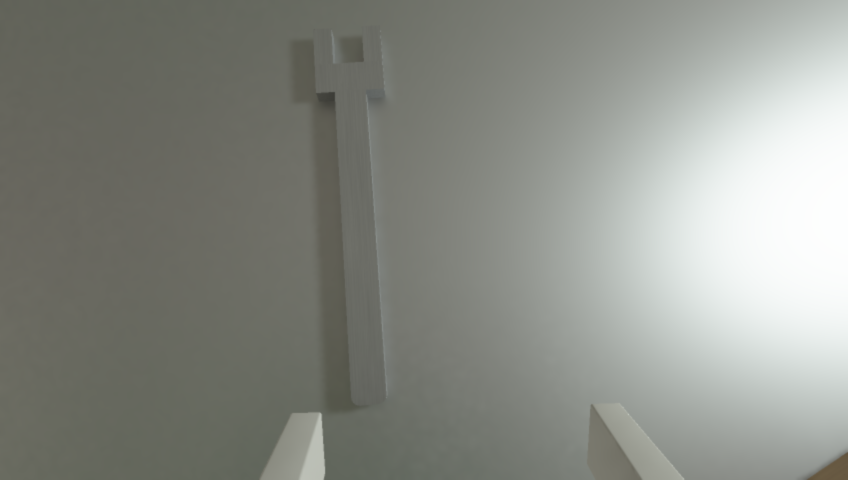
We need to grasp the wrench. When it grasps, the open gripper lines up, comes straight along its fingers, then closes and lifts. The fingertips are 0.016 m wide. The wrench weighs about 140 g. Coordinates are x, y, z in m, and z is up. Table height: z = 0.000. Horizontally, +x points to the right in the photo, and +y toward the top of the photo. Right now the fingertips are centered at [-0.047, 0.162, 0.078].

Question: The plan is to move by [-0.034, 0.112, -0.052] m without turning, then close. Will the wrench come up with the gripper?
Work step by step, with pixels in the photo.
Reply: Open fingertips: [268, 106] and [434, 103]
Their height above the table: 0.026 m
Way in: clear.
Between the pads: nothing. They close 0.017 m short of it.
Answer: No.

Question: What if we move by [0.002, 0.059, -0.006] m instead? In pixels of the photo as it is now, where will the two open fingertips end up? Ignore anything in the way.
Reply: [342, 209] and [573, 205]
